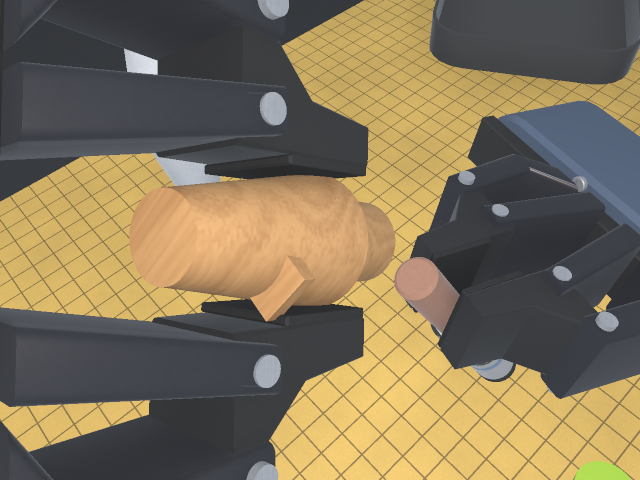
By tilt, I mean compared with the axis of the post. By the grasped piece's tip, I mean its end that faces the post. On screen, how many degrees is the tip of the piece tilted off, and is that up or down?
21°, up
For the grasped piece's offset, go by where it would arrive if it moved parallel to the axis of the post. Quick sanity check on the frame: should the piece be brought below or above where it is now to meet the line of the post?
Below
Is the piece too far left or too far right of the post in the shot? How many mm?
Left, 5 mm
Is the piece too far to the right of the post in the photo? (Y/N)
N
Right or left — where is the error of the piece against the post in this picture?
Left
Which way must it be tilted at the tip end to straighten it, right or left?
left
